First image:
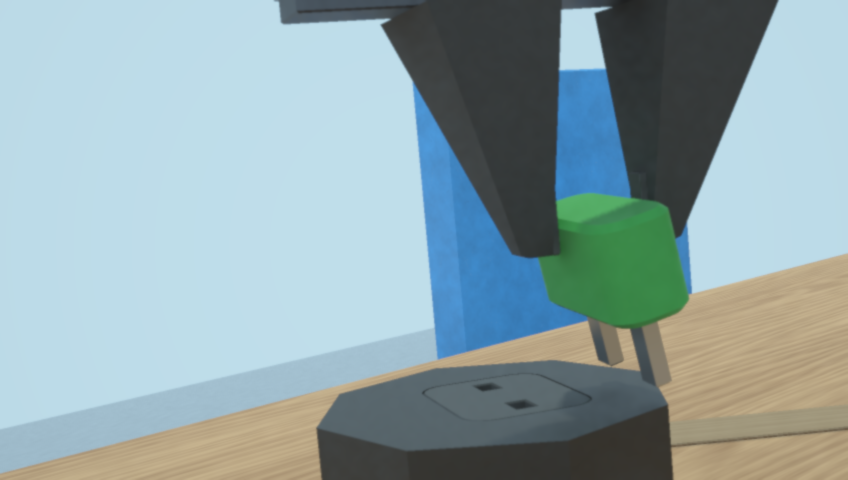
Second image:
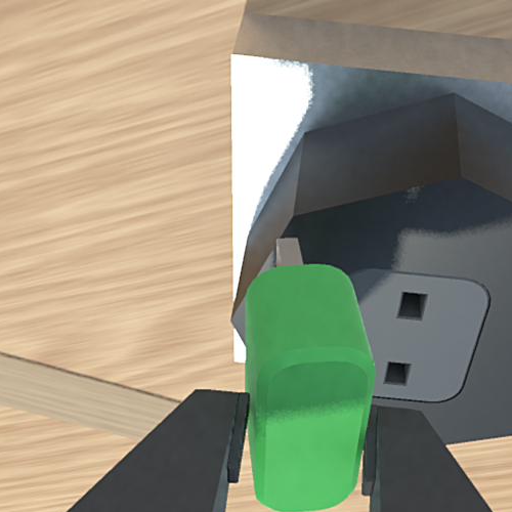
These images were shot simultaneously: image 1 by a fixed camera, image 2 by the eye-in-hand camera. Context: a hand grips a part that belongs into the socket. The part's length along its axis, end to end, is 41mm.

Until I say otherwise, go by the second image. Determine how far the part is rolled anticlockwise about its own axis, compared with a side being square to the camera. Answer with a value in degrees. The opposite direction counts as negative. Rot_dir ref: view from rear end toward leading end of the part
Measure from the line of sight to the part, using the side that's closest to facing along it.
-10
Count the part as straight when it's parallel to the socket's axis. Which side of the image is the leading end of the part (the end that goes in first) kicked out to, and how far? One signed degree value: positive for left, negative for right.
12°
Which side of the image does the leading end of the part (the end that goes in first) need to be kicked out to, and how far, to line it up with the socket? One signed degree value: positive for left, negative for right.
-12°
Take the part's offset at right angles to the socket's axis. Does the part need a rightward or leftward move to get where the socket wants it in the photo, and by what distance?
Rightward, 26.6 mm
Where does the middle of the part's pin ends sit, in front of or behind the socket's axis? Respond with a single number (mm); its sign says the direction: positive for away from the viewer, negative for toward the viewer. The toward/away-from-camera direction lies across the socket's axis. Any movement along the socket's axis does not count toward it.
-16.8
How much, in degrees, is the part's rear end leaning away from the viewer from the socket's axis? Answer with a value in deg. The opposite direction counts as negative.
-2
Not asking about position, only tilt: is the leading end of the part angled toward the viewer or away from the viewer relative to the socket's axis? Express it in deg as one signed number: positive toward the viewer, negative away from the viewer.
-2
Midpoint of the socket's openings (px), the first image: (503, 395)
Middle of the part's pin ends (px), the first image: (633, 371)
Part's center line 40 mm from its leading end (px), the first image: (593, 211)
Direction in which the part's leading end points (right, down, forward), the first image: [0.27, 0.94, 0.20]
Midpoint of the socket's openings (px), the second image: (404, 341)
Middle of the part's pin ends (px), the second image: (284, 292)
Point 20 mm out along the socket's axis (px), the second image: (404, 409)
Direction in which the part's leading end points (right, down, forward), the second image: [-0.15, -0.73, 0.67]
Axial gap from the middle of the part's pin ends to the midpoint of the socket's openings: 4.4 mm
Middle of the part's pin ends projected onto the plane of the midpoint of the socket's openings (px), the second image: (286, 278)
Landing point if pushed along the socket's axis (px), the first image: (634, 389)
